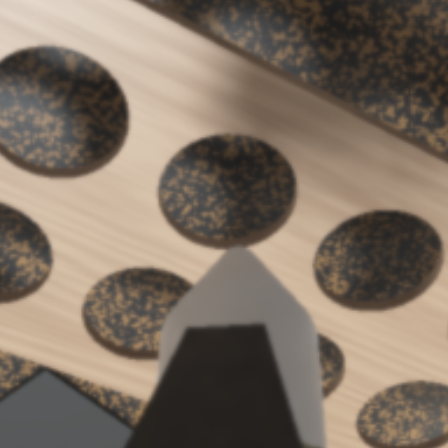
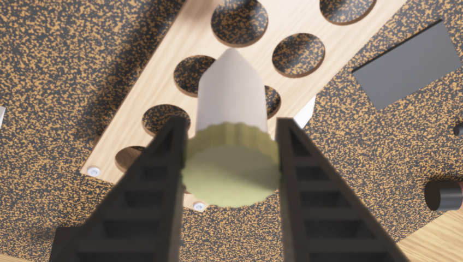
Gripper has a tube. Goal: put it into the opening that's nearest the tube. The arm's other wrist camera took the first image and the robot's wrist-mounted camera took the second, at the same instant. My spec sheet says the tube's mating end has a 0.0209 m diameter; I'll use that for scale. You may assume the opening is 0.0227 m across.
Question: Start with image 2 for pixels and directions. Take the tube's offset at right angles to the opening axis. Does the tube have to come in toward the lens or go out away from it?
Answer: out
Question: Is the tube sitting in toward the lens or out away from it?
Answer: in
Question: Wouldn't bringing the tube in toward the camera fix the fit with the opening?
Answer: No
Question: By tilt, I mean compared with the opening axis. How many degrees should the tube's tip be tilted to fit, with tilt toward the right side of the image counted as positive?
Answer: -5°
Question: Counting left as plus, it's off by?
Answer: 4.8 mm
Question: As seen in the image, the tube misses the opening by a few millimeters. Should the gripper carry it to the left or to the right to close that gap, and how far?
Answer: To the right, 4.8 mm
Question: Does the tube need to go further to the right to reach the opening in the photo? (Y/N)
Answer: Y
